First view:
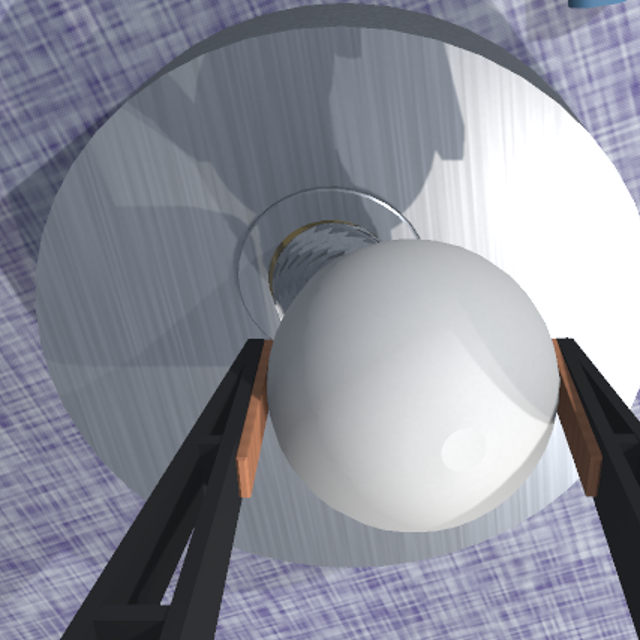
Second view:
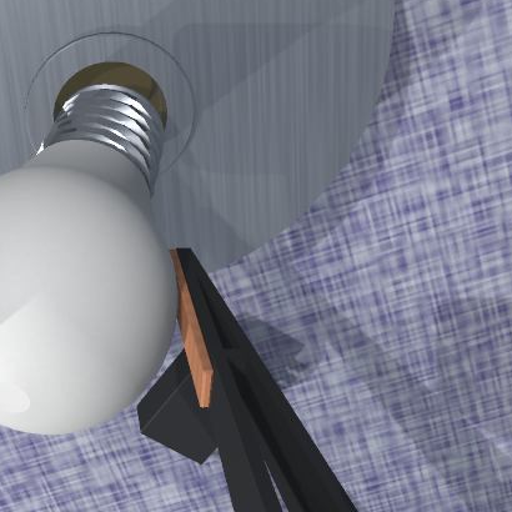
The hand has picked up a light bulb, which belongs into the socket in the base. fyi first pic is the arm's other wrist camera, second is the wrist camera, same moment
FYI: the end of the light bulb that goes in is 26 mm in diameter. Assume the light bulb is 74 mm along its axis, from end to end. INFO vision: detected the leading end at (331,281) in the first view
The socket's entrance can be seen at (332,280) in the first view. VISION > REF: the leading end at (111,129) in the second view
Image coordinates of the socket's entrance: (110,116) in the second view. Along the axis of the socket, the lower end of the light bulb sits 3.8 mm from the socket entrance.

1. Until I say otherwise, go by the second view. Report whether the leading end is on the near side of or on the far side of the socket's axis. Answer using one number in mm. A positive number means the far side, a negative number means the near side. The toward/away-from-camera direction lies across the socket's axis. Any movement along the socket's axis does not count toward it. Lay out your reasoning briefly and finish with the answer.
The second view: leading end at (111,129), socket at (110,116)
The first view: leading end at (331,281), socket at (332,280)
Let g be the gap along the axis, d the offset away from the second view's camera, and s the offset to the right in the second view
s ≈ -0.4 mm
In the second view it looks 3.0 mm out along the axis: 0.37 g + 0.93 d = 3.0
In the first view it looks 0.2 mm out along the axis: 0.45 g - 0.84 d + 0.31 s = 0.2
Solving: g = 3.9 mm, d = 1.7 mm
Answer: +1.7
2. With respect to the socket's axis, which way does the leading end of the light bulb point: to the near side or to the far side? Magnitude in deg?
near side, 6°
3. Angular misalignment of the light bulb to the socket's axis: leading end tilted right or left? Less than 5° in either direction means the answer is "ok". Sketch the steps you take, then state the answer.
Leading end at (111,129)
50 mm back along its center line: (55,277)
If it were straight, that would be at (137,244)
The difference has a component of 88.8 px left
At about 5.91 px/mm, that's 88.8 / 5.91 = 15.0 mm
Its rear end leans asin(15.0 / 50) = 17° that way, so its leading end points right
Answer: right
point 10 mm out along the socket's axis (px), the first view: (330,302)
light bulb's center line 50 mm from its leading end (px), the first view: (404,374)
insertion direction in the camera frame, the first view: [0.01, -0.47, 0.88]
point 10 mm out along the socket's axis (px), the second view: (114,132)
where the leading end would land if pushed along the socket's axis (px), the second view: (110,122)
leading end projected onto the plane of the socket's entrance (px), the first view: (332,272)
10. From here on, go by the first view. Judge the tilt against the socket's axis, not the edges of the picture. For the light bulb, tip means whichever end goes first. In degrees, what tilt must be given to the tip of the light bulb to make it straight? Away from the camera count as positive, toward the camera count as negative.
-11°
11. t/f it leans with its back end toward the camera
true
